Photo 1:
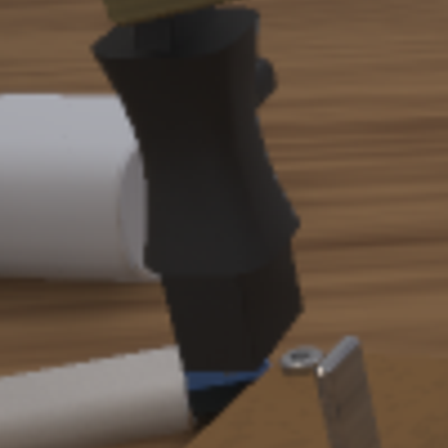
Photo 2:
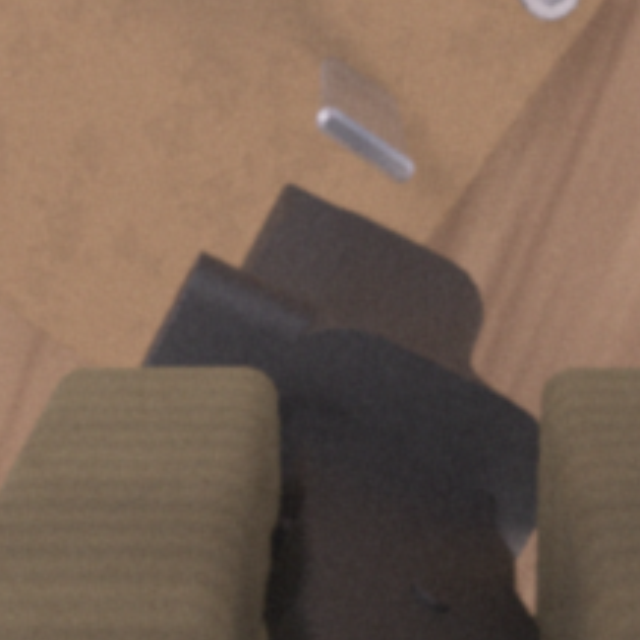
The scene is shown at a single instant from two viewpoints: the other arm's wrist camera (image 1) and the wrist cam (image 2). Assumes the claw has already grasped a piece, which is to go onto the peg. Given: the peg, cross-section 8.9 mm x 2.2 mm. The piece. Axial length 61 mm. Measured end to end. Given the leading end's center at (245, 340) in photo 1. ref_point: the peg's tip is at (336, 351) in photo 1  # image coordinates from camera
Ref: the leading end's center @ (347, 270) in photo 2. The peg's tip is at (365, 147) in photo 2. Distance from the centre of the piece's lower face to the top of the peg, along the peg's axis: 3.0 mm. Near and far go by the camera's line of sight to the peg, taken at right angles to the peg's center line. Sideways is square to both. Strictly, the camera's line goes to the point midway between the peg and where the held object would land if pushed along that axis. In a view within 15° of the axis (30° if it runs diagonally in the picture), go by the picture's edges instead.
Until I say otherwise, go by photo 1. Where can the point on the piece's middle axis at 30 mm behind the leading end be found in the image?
(189, 88)

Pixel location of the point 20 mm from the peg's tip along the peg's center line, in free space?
(302, 188)

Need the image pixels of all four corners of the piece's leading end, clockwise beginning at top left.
(233, 308), (306, 309), (258, 374), (180, 373)

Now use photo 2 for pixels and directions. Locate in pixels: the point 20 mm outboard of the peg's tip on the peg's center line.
(372, 215)

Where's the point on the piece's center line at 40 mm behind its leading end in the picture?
(387, 526)

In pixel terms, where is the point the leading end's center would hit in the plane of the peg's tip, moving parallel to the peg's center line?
(347, 259)

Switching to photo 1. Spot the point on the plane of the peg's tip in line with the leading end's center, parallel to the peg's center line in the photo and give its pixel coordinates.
(250, 363)

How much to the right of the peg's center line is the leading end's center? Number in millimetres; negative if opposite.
-9.2

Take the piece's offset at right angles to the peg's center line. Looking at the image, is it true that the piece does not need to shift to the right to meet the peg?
No

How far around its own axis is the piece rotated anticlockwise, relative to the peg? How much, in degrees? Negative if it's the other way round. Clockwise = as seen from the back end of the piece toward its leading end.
7

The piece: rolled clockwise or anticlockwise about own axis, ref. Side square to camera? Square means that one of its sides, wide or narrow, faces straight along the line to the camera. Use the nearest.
Clockwise

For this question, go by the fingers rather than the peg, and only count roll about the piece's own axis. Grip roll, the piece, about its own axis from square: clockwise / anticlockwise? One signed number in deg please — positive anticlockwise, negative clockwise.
-29

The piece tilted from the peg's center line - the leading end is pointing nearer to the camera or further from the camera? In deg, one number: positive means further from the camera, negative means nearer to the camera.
2

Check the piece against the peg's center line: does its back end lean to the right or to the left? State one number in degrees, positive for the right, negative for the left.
1

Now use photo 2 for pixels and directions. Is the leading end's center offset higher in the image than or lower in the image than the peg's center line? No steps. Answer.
Lower

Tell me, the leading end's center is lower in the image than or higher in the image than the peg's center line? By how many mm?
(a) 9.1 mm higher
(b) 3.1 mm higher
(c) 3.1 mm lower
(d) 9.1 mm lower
d

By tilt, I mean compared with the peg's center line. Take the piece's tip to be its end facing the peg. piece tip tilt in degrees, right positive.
-2

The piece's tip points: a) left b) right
a
